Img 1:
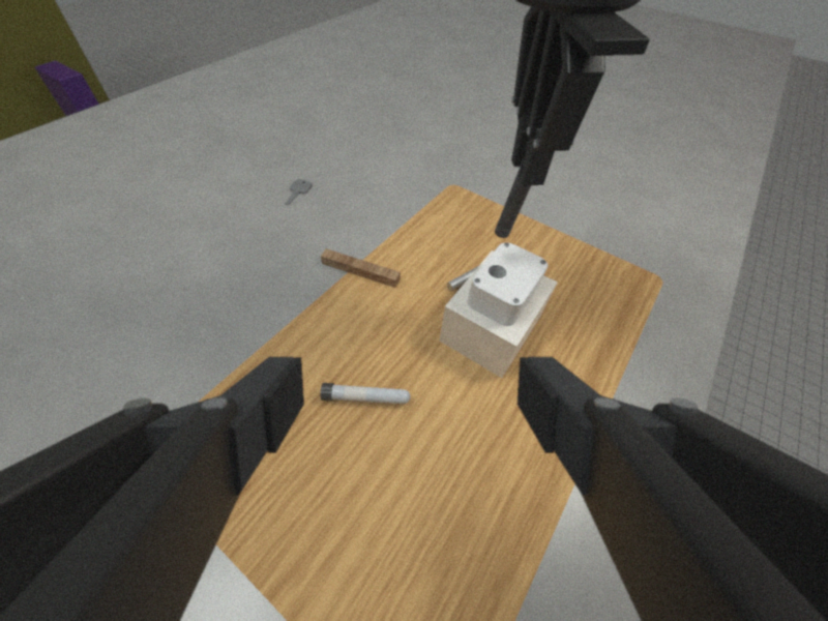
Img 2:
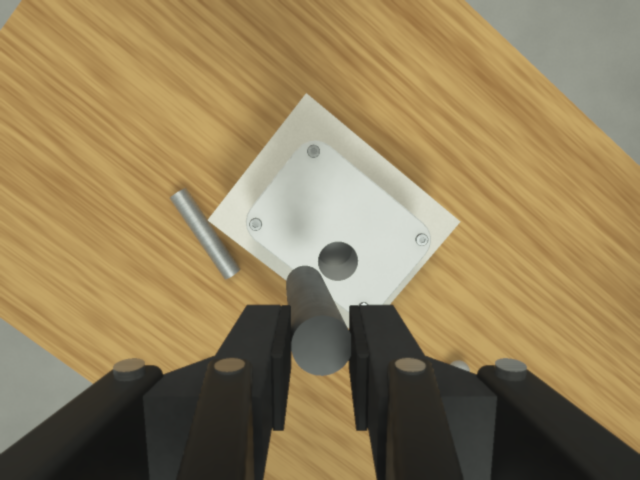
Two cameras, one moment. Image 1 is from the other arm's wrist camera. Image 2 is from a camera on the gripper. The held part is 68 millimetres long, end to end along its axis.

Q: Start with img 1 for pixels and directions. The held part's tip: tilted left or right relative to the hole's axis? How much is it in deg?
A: Left, 5°

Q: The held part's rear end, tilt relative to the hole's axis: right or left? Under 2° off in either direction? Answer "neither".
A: Right

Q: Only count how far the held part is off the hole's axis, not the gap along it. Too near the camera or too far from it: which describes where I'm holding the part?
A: Too far from it.

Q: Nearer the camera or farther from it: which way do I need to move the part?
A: Nearer the camera.

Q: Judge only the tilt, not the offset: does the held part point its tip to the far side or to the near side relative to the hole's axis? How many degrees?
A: Far side, 1°
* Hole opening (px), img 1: (497,271)
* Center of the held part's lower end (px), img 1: (501,232)
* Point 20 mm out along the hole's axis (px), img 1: (502,254)
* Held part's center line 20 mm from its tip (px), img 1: (509,214)
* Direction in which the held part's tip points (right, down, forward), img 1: [-0.12, 0.57, 0.81]
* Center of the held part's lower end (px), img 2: (304,284)
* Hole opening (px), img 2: (338,261)
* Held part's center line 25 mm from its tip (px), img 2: (309,300)
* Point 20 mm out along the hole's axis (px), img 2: (341,273)
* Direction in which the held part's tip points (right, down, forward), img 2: [-0.08, -0.10, 0.99]
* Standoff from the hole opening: 32.1 mm
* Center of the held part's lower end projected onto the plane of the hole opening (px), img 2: (304,262)
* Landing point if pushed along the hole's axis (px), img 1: (493,260)
